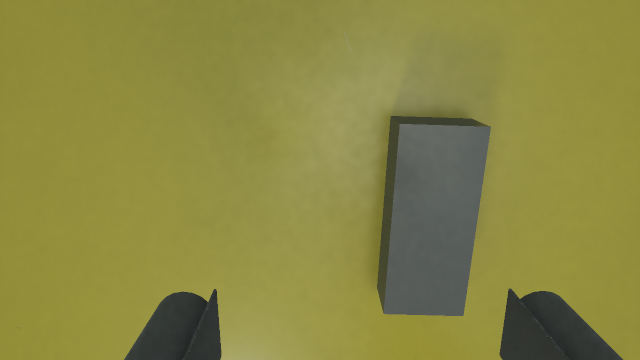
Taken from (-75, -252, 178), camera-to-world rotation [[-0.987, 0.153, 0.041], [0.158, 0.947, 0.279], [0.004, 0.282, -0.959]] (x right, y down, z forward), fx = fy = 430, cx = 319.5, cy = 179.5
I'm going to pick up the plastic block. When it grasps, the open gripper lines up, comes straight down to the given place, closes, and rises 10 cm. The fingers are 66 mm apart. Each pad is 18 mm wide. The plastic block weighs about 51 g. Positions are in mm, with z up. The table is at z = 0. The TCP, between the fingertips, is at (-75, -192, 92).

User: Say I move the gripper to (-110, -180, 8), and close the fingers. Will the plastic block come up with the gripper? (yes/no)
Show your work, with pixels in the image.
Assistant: Open fingertips: (348, 216) and (503, 215)
Their height above the table: 8 mm
Way in: clear.
The fingers overlap it by 13 mm from their tips.
Width at the pads: 33 mm
Once gripped, the pads press on it head-on.
Weight: about 51 g
Center of mass: (427, 216), 1 mm horizontally from the middle of where it's gripped
The pads can hold that.
Answer: yes

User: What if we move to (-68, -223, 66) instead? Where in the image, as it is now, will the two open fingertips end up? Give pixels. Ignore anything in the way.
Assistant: (188, 169) and (433, 169)

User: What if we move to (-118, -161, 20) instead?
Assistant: (376, 266) and (538, 265)
